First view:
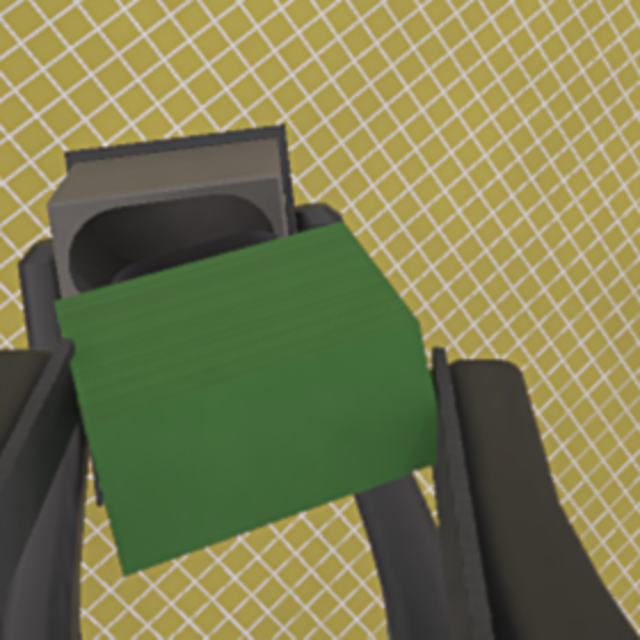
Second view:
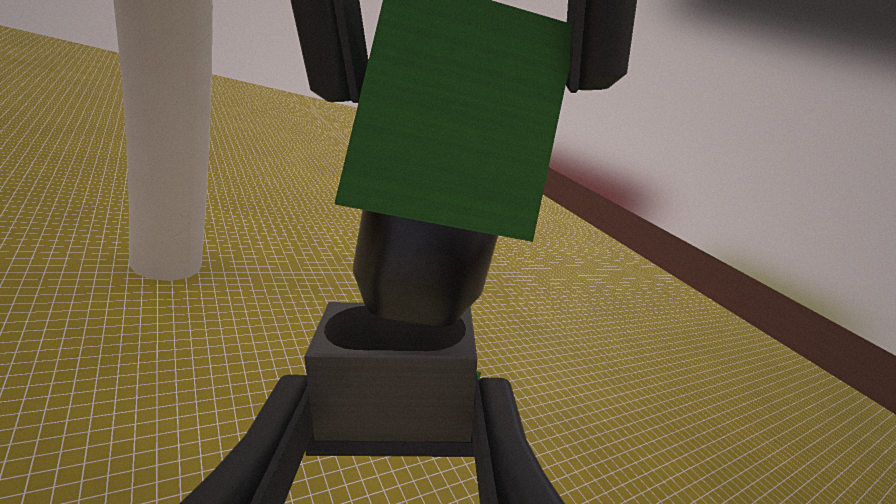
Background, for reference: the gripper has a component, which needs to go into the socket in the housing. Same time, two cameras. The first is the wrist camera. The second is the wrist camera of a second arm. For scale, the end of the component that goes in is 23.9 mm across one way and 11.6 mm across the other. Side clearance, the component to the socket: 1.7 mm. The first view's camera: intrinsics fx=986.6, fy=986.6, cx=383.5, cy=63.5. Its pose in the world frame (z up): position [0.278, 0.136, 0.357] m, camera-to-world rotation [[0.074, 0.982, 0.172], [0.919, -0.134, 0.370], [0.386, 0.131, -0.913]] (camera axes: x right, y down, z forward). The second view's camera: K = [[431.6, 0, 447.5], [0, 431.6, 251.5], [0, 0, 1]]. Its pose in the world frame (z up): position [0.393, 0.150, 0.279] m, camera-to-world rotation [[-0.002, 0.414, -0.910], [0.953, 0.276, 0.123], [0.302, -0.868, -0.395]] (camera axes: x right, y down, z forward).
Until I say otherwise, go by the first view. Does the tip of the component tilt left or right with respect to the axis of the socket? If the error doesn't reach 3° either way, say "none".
Left
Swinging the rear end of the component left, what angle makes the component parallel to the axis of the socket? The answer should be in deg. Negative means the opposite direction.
+8.8
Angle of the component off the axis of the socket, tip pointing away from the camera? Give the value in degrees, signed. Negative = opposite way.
+8.3
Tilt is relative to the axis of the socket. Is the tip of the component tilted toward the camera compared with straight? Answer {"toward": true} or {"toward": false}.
{"toward": false}
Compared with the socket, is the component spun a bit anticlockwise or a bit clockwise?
anticlockwise
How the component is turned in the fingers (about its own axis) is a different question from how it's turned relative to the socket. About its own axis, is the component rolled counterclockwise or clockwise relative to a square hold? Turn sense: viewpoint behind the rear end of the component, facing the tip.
Counterclockwise
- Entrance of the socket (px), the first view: (173, 254)
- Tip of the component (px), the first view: (197, 277)
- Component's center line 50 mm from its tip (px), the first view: (274, 437)
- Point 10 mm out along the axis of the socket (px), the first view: (167, 283)
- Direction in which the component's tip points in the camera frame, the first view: [-0.30, -0.05, 0.95]
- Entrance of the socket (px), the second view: (395, 326)
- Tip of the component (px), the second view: (411, 311)
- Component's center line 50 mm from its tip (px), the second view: (477, 16)
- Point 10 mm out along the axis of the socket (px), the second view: (395, 281)
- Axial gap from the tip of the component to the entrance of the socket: 4.7 mm
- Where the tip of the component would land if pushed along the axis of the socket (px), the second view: (411, 332)
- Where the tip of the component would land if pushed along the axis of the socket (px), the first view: (199, 264)
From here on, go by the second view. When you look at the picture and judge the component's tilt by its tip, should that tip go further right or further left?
The tip should go further right.
